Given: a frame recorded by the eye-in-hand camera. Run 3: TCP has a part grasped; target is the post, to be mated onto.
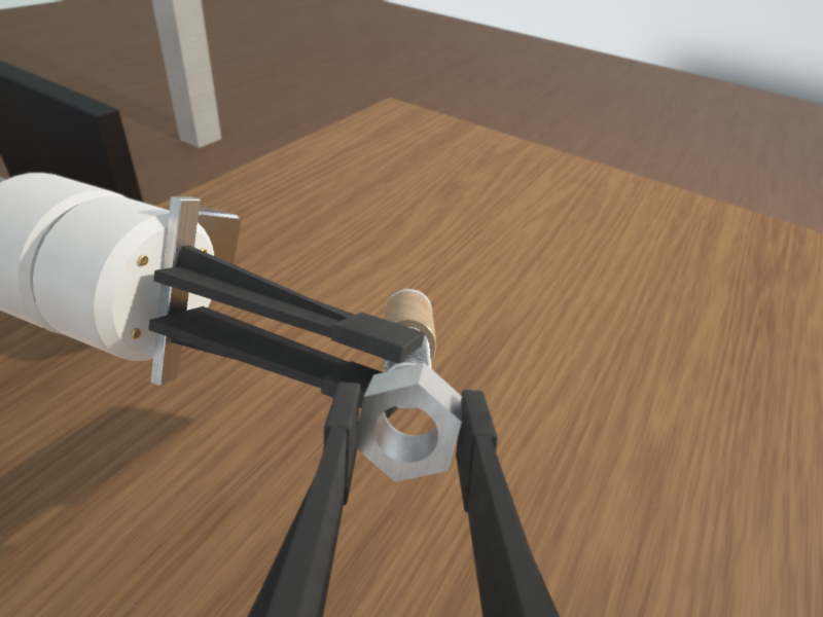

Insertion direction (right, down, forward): [0.00, -0.24, 0.97]
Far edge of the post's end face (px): (407, 408)
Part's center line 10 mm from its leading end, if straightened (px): (413, 422)
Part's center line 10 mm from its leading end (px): (409, 423)
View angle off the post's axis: 24.0°

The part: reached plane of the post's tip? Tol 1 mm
No

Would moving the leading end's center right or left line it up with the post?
Left
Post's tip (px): (407, 387)
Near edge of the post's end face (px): (407, 364)
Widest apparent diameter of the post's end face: 48 px
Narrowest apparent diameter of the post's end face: 44 px

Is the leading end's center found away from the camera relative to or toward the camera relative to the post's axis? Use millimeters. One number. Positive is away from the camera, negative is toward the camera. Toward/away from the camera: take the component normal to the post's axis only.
1.4
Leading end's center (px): (412, 409)
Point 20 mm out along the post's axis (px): (407, 411)
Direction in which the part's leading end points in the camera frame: [0.13, -0.27, 0.96]
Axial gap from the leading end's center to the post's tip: 15.7 mm

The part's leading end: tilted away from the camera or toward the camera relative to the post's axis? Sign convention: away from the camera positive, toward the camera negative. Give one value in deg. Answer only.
-1.7

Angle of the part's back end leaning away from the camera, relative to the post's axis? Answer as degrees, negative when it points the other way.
1.7
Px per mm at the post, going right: 2.6
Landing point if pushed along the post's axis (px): (412, 390)

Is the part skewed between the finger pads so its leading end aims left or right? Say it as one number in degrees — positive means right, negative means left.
7.3
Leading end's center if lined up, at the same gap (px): (407, 405)

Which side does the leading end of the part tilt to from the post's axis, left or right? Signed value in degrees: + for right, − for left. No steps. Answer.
7.5

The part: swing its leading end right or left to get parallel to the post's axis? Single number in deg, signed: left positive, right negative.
7.5
